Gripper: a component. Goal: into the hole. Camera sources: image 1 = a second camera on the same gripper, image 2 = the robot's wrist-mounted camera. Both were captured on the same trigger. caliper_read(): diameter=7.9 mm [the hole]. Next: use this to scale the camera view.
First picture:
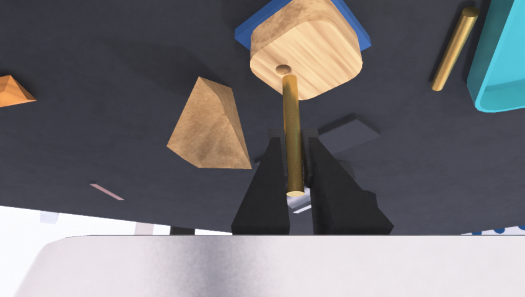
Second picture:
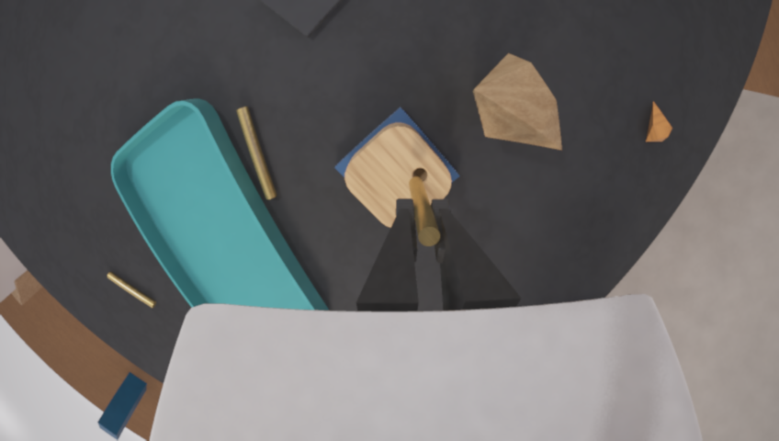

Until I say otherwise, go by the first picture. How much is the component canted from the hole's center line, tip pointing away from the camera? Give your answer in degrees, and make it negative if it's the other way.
0
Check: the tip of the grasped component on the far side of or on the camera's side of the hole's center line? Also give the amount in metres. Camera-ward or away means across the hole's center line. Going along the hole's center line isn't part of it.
0.0021 m to the camera's side
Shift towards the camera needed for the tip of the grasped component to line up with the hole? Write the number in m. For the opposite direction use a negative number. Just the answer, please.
-0.0021
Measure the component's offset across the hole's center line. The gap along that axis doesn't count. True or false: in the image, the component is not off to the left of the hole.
True
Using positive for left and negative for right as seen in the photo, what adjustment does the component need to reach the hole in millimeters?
+3.1 mm
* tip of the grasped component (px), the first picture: (289, 79)
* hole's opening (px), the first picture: (283, 70)
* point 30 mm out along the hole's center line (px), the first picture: (285, 120)
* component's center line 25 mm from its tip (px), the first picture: (291, 122)
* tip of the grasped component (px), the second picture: (415, 183)
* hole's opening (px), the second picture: (420, 175)
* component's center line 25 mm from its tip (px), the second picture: (420, 201)
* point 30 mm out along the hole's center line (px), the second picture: (426, 194)
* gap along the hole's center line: 0.0075 m
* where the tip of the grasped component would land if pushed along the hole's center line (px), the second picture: (414, 179)
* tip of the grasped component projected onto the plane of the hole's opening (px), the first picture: (289, 67)
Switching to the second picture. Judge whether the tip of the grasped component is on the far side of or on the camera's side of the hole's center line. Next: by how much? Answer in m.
0.0014 m to the far side
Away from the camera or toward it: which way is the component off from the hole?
away
